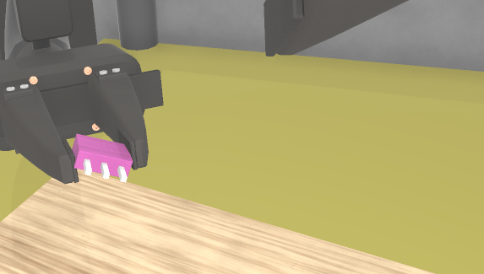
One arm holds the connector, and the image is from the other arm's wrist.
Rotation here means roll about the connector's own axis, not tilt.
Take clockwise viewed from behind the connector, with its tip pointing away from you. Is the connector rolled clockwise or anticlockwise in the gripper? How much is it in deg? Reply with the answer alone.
anticlockwise, 22.5 degrees
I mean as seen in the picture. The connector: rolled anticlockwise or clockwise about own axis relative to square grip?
clockwise
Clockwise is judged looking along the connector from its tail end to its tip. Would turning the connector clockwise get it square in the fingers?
yes
